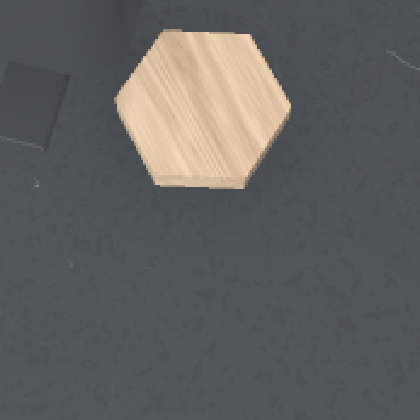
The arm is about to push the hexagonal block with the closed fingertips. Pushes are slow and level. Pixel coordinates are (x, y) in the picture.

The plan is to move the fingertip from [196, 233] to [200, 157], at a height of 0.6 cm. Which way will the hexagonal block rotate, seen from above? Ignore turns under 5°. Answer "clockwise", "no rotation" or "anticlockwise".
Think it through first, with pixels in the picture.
In the picture, it goes mostly up.
The center of mass is at [202, 108].
The push's line passes through the center of mass.
Pushing up, through the center of mass, slides it with almost no turn.
Answer: no rotation
